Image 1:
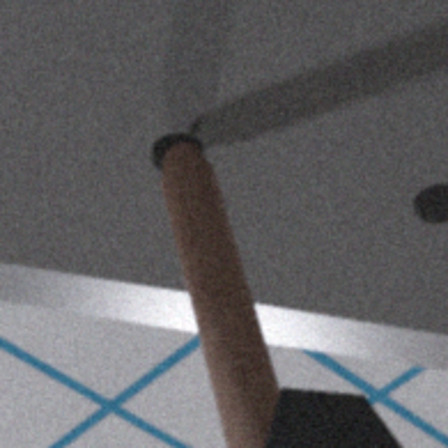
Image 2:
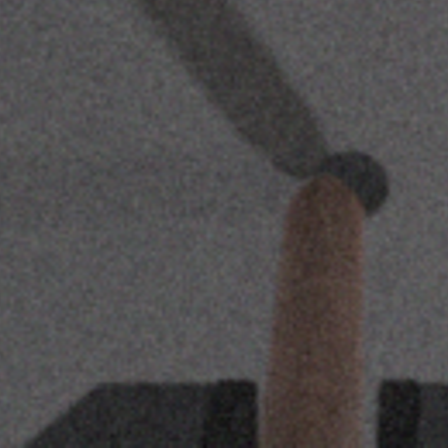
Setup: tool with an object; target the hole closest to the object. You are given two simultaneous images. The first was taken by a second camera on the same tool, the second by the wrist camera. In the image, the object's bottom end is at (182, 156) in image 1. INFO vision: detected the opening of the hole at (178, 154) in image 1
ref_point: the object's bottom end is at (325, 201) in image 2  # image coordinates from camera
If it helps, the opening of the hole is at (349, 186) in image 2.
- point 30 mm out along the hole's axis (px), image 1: (162, 445)
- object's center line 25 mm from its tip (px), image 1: (250, 403)
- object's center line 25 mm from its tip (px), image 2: (313, 404)
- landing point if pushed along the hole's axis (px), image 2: (327, 183)
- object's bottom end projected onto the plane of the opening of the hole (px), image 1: (182, 142)

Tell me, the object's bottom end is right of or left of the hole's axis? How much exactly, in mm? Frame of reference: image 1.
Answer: right, 0.3 mm

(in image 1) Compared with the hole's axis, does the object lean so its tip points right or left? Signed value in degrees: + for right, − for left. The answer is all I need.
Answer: -13

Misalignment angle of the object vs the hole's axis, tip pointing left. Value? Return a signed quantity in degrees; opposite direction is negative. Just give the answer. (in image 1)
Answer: +13

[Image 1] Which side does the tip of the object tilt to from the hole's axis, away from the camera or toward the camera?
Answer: toward

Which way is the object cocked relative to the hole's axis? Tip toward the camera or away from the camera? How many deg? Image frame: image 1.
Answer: toward, 4°

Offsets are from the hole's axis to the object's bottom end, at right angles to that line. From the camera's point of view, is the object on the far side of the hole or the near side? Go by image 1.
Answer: The near side

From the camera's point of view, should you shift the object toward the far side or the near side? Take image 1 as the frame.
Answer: The far side
